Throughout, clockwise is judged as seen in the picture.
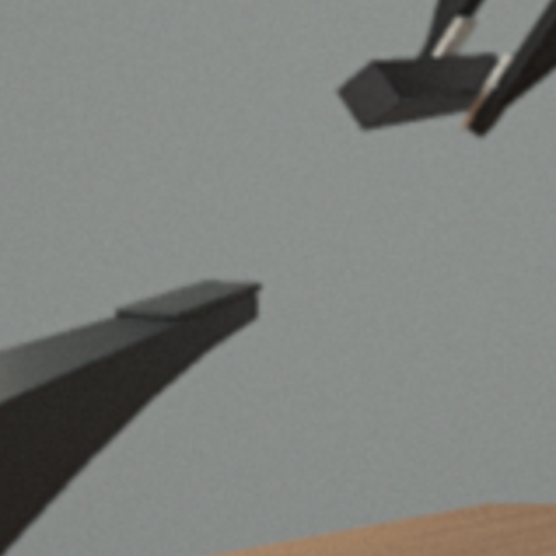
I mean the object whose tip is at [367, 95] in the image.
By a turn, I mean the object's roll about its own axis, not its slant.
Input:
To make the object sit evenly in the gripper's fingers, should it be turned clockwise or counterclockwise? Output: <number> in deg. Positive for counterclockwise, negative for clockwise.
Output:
18
